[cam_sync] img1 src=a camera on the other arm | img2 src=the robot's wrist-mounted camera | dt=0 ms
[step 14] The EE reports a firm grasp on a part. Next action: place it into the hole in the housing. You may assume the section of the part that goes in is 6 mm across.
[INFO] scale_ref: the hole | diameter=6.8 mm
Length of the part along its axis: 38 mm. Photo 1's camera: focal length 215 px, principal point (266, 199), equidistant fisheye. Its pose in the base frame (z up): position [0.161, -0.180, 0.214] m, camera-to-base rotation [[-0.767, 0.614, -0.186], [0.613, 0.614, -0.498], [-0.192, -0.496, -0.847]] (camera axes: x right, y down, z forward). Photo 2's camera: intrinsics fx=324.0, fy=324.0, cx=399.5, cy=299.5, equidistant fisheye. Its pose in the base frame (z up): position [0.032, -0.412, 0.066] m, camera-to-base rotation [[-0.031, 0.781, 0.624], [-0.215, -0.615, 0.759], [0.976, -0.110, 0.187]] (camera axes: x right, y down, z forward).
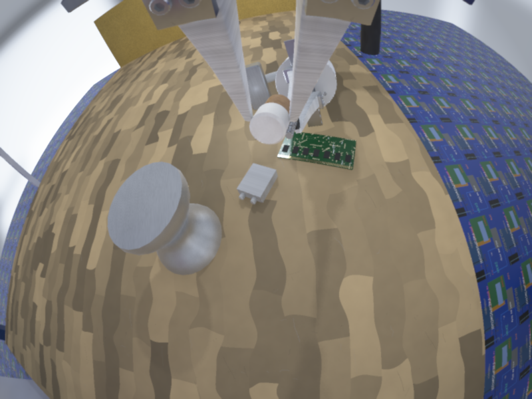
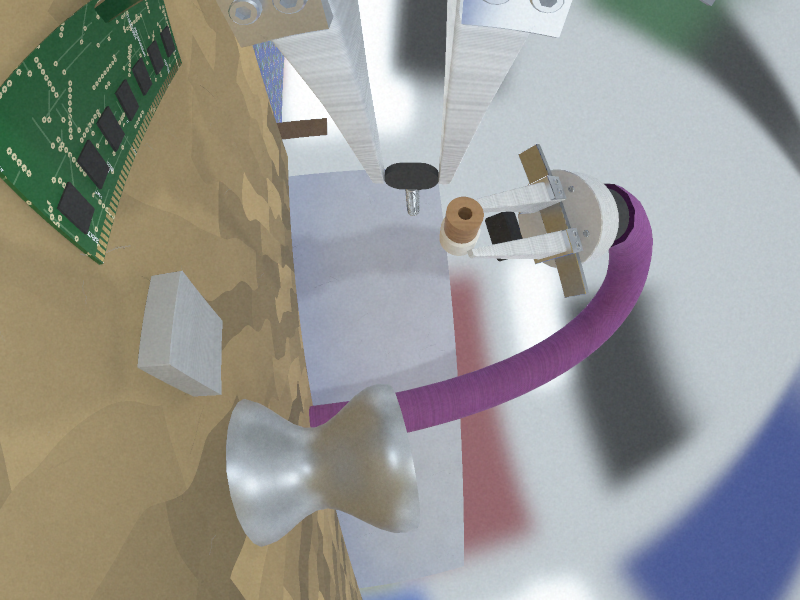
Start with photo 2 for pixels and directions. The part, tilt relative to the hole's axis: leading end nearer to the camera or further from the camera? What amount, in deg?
0°
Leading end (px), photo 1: (289, 135)
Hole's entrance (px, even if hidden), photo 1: (278, 106)
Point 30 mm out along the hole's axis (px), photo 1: (286, 92)
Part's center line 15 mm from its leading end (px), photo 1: (292, 126)
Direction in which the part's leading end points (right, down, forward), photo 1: [-0.25, 0.73, -0.64]
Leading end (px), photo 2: (413, 210)
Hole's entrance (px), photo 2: (465, 213)
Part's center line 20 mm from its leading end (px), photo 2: (412, 189)
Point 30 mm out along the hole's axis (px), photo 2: (474, 179)
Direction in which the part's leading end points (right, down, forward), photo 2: [0.06, 0.19, 0.98]
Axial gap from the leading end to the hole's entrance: 0.1 mm
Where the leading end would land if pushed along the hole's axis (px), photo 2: (413, 210)
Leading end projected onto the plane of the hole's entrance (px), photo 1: (289, 136)
